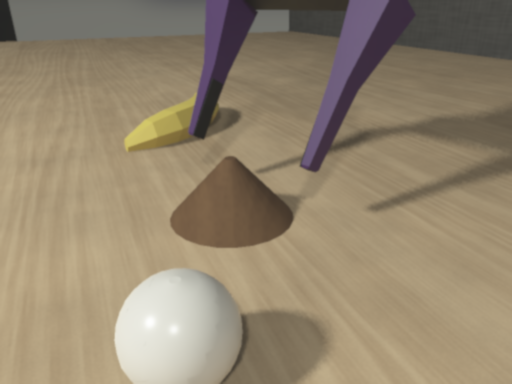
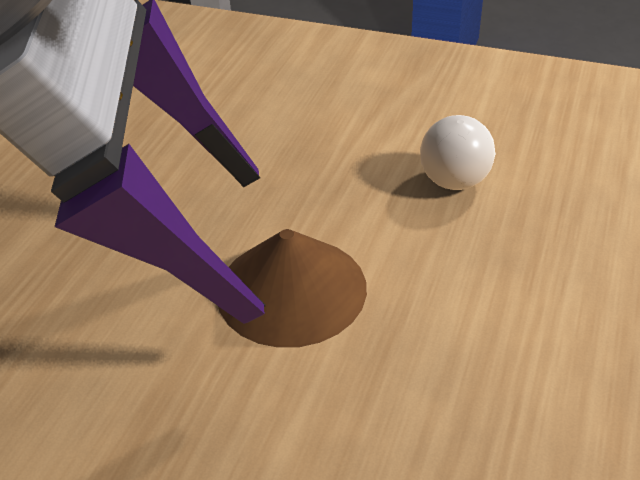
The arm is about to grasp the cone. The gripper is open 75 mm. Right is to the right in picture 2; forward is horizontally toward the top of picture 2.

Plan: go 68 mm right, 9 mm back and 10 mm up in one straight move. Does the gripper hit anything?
No.
